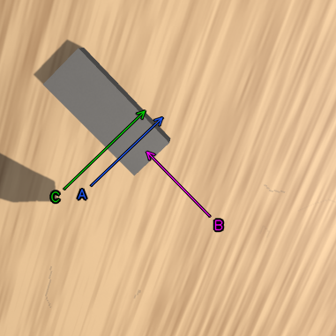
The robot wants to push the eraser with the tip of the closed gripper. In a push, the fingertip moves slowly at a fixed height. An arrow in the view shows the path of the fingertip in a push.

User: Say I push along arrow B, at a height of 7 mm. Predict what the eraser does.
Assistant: It slides along with almost no turn.
